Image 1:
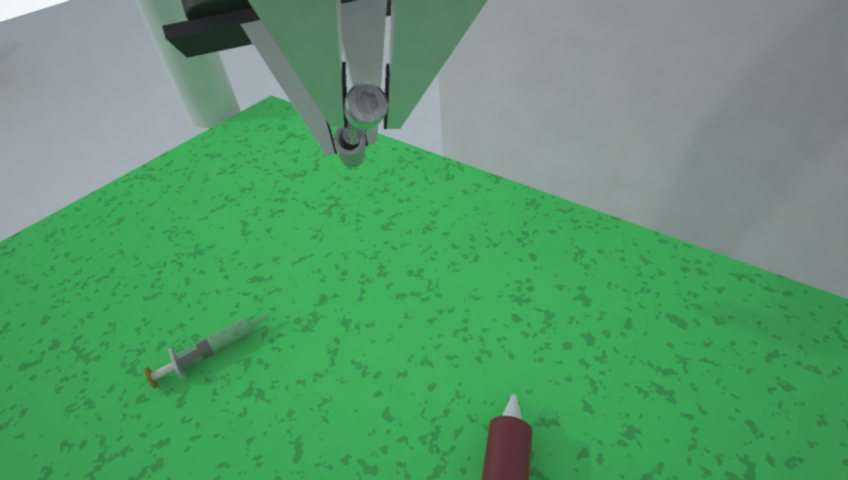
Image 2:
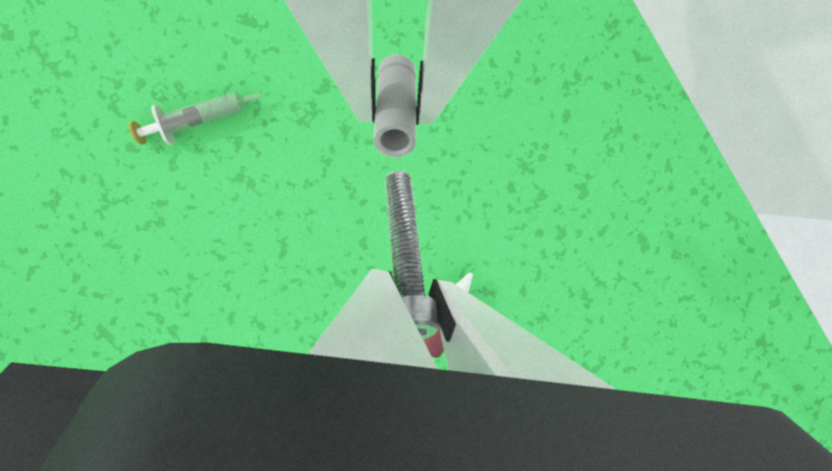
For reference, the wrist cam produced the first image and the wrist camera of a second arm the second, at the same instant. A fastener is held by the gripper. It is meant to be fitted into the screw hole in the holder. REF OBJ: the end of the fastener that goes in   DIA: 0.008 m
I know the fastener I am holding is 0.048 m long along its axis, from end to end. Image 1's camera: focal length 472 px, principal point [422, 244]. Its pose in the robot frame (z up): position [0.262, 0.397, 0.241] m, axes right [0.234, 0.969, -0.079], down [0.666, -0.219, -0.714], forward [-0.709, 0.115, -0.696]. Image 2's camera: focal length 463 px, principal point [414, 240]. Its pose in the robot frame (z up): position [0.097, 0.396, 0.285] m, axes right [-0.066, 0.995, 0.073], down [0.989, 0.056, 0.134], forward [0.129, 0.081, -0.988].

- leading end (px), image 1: [352, 134]
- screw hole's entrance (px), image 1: [349, 139]
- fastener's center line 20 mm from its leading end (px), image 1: [357, 123]
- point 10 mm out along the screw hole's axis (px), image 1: [348, 133]
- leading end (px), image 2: [398, 178]
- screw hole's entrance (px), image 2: [394, 142]
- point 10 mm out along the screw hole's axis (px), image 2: [394, 165]
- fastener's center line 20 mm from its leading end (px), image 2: [404, 235]
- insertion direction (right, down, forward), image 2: [0.00, -0.82, 0.57]
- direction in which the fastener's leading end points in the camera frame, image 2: [-0.10, -0.85, 0.52]
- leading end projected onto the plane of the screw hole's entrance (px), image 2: [399, 145]
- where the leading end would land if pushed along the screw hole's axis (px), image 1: [353, 141]
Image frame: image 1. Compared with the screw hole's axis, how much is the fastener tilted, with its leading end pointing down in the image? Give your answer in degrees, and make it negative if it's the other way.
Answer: -1
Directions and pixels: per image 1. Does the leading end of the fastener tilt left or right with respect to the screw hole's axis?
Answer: left
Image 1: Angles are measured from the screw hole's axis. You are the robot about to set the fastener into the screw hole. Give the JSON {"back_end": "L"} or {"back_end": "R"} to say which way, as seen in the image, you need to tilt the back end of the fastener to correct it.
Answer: {"back_end": "L"}
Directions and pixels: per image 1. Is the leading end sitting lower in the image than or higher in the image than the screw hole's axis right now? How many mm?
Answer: 1.1 mm lower
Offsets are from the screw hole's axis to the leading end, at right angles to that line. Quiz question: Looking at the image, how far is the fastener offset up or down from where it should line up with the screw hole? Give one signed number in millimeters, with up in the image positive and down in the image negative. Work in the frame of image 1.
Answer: -1.1 mm
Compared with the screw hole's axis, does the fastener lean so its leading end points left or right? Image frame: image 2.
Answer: left
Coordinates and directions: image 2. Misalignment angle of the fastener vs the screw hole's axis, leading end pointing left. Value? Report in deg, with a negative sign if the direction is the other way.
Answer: 6
